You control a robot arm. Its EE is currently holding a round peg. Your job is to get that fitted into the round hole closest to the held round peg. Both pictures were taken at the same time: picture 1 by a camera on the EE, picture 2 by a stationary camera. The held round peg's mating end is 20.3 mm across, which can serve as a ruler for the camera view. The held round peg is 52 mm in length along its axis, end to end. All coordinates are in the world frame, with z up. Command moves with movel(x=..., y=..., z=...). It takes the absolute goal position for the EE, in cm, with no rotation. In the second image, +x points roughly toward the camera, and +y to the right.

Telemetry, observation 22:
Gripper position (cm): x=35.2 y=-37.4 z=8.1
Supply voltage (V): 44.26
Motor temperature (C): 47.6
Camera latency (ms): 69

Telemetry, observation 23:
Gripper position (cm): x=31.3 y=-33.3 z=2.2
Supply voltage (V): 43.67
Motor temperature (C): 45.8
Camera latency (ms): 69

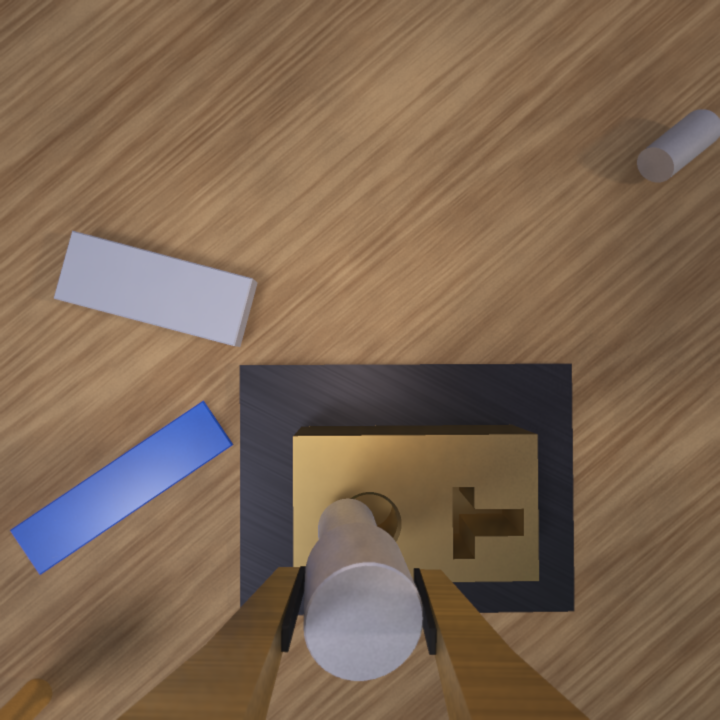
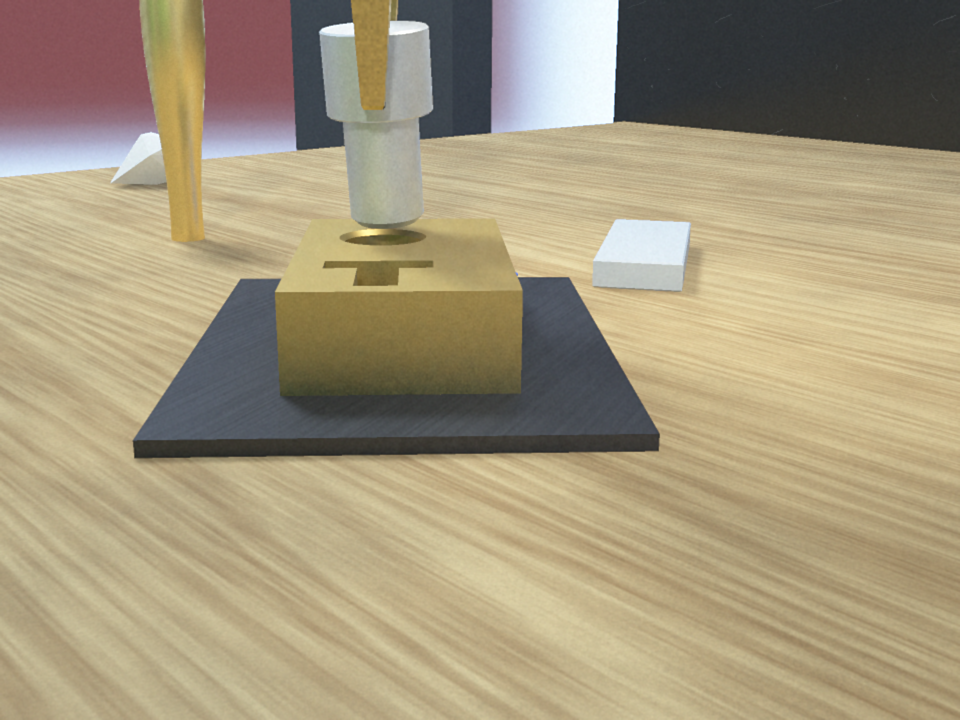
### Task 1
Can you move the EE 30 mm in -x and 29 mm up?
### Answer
movel(x=28.3, y=-33.3, z=5.1)
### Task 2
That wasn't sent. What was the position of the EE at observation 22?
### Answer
x=35.2 y=-37.4 z=8.1
